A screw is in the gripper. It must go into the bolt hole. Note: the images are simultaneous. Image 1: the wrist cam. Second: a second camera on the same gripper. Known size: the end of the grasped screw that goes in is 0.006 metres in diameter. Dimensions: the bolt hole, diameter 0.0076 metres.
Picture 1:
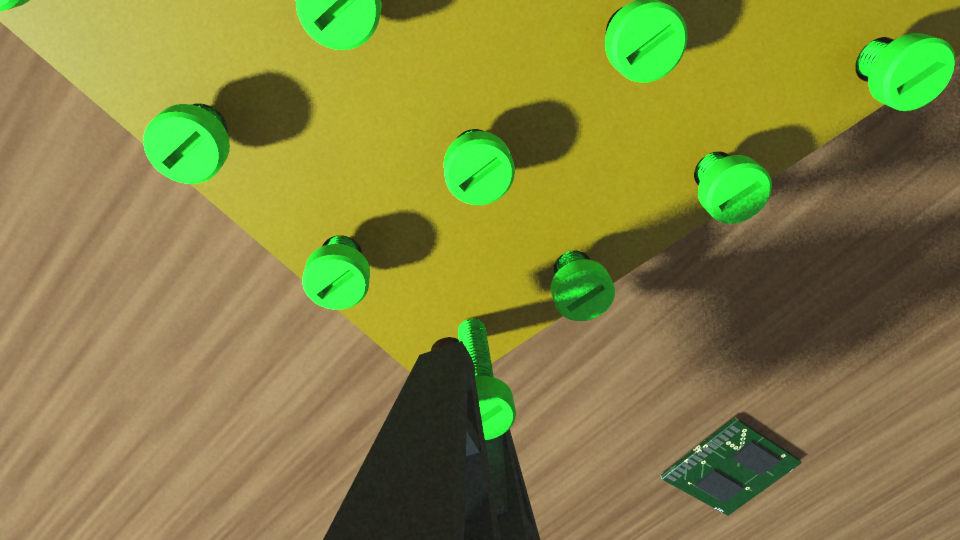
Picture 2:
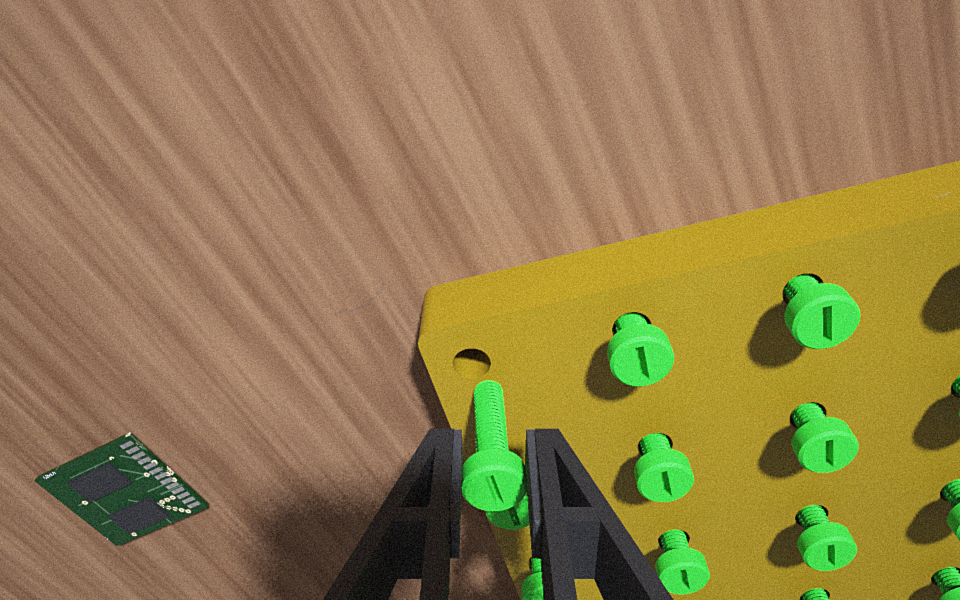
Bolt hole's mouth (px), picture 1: (448, 351)
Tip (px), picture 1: (471, 329)
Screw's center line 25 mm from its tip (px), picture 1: (482, 412)
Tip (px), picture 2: (488, 390)
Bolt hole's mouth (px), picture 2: (471, 363)
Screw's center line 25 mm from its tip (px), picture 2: (494, 484)
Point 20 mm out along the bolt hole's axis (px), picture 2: (470, 434)
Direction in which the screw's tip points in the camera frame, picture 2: [-0.04, -0.55, 0.84]
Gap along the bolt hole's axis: 0.3 mm
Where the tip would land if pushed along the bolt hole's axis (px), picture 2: (488, 390)
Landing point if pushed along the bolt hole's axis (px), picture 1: (471, 328)

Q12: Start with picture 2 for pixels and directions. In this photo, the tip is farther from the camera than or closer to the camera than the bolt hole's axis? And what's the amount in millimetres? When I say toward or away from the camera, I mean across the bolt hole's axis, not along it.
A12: Farther, 6.7 mm

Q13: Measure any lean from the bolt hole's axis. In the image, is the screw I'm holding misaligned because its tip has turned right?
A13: No

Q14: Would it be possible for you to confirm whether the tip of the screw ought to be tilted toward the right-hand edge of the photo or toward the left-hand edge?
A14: It ought to be tilted toward the right-hand edge.

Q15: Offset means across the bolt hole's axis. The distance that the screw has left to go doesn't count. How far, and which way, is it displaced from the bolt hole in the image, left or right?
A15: 3.3 mm right
